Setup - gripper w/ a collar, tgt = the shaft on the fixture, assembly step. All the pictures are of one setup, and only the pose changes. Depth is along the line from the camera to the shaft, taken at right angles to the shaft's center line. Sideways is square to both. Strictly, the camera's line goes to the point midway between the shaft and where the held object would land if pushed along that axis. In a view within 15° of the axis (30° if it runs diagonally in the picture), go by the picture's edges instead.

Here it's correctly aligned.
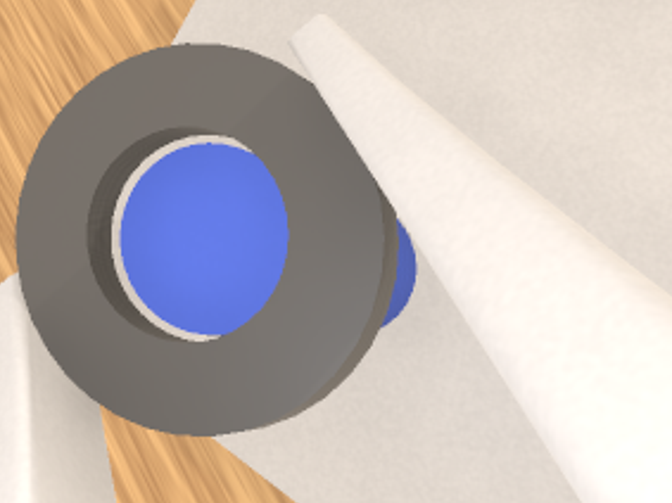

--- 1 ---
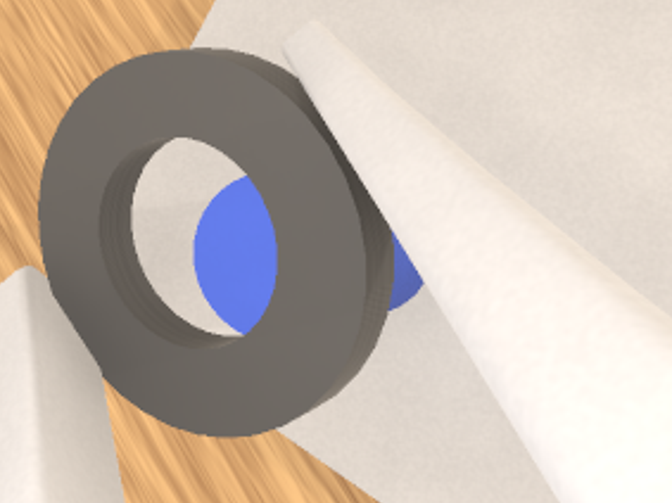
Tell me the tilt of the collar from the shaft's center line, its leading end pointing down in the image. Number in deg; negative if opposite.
-8
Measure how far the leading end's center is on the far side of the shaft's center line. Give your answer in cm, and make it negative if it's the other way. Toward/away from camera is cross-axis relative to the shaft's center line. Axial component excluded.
0.20
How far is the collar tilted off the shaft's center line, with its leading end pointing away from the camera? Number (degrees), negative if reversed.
-17
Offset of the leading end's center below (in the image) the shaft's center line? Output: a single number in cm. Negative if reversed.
-0.32
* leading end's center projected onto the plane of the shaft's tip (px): [257, 232]

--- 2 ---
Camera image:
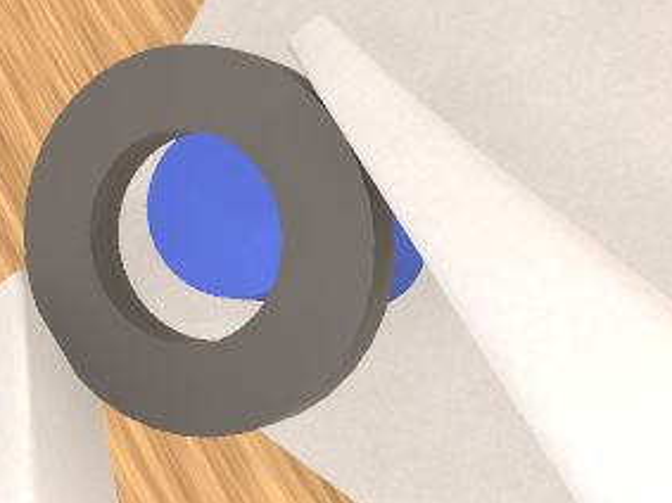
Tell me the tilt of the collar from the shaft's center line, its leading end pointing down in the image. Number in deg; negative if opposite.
-6
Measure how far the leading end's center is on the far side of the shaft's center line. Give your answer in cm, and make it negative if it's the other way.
-0.10
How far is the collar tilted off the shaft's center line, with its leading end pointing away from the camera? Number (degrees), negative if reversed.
-5
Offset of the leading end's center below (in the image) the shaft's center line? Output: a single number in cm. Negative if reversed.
0.38
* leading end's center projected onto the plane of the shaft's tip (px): [231, 239]

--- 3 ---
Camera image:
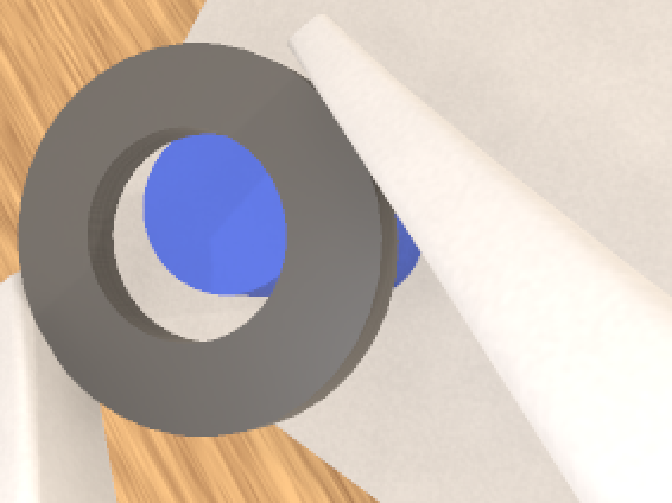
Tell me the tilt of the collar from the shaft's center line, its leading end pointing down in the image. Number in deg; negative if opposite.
0
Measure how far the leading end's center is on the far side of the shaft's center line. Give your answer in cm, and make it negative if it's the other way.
-0.39
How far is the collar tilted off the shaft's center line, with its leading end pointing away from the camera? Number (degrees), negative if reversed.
0
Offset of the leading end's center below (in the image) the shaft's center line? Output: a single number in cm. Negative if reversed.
0.37
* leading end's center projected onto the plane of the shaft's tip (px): [248, 241]

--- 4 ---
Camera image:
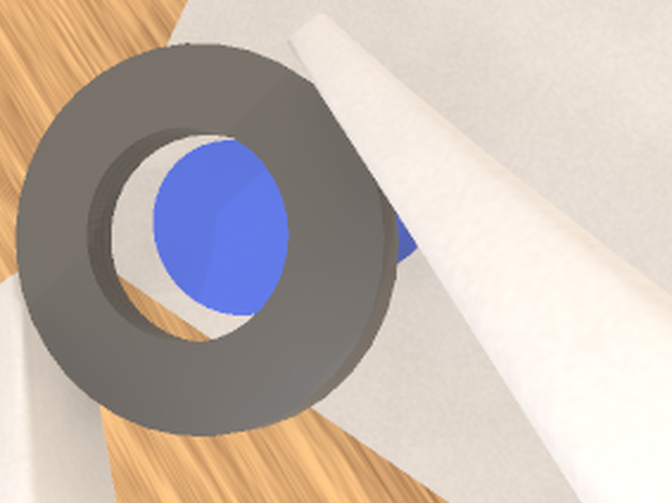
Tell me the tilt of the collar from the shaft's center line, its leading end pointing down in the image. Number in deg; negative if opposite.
8
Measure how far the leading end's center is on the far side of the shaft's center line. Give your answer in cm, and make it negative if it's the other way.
-0.22
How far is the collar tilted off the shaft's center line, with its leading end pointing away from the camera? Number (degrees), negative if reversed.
3
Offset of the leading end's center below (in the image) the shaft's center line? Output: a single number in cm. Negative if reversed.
0.05
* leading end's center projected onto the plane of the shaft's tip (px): [249, 228]

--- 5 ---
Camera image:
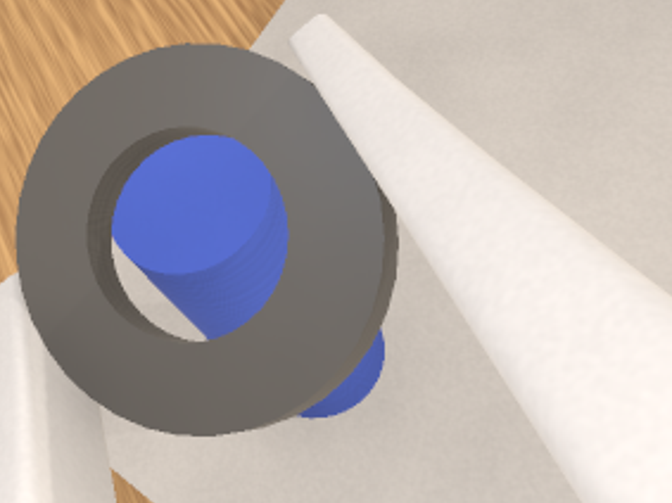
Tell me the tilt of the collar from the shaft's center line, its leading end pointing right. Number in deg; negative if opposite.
14
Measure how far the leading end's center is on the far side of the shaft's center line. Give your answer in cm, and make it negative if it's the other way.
-1.14
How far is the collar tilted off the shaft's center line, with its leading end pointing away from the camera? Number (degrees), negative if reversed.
16
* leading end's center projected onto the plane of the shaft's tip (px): [228, 265]

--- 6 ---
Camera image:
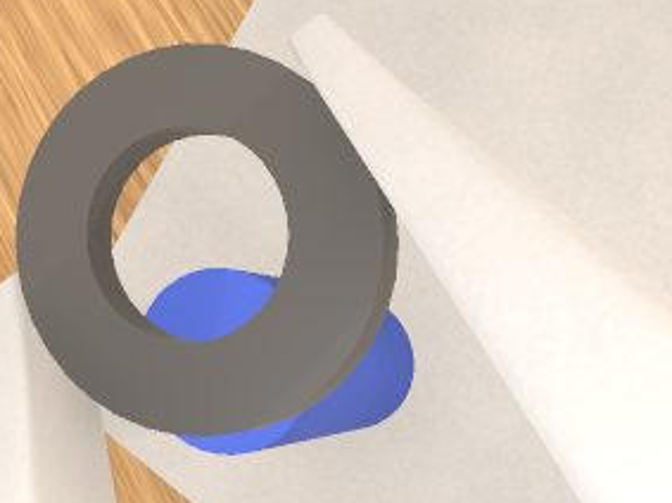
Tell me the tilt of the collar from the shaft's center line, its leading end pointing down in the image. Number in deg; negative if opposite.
-1
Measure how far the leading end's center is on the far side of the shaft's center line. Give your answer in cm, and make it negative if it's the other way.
-0.13
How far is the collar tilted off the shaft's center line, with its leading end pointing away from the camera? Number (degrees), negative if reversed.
-1
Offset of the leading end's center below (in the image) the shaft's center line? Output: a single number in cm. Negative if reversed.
-1.35
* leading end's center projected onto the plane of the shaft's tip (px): [237, 244]

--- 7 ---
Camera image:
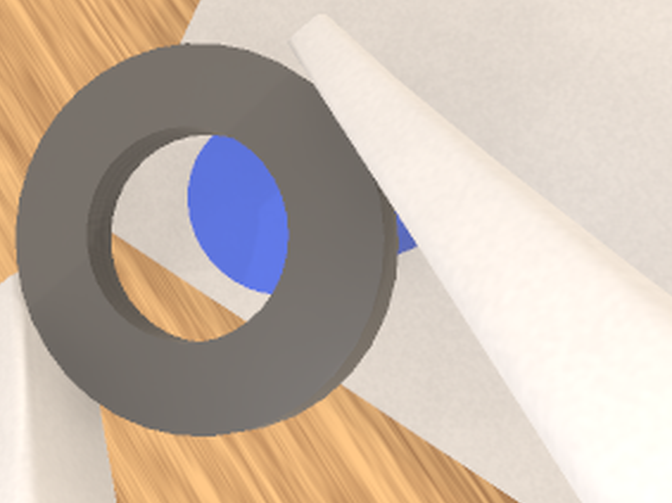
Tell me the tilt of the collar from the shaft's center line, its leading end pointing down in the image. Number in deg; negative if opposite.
9
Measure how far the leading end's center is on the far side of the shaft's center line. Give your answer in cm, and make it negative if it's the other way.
0.46
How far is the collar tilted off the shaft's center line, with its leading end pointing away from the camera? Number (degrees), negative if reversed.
4
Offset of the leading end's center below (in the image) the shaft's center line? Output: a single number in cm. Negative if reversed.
0.21
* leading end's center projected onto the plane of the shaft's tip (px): [240, 228]
